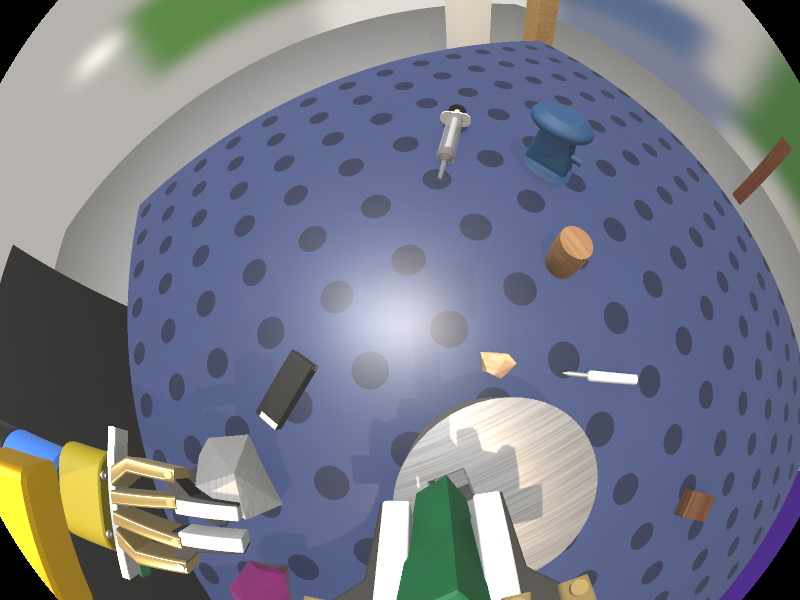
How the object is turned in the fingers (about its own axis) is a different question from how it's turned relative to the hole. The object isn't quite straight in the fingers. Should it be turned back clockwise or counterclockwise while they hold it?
It should be turned back clockwise, 31 degrees.
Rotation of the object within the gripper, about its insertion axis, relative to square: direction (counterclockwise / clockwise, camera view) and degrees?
counterclockwise, 31°
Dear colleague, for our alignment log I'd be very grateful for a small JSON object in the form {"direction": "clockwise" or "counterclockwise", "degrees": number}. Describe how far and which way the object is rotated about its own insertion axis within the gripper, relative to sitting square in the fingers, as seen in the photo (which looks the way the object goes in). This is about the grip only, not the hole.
{"direction": "counterclockwise", "degrees": 31}
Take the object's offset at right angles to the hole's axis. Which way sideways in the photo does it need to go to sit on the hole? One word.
right
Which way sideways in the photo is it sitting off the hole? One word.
left
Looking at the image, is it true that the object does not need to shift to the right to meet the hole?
No
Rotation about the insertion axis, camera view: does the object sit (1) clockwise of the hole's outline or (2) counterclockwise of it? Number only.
2
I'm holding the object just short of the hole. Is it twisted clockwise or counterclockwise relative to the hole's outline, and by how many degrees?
Counterclockwise, 14 degrees.
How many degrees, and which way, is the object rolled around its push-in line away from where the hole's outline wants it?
14° counterclockwise.
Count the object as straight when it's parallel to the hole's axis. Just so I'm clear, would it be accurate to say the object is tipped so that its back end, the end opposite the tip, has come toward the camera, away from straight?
No
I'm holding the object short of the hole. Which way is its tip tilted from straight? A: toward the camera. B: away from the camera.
A
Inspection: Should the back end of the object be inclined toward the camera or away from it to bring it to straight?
The back end should be inclined 5° toward the camera.
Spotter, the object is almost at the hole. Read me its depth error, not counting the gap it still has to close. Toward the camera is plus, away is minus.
+3 mm
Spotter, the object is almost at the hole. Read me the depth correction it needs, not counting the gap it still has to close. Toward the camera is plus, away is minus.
-3 mm
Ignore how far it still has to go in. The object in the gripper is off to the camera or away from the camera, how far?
To the camera, 3 mm.
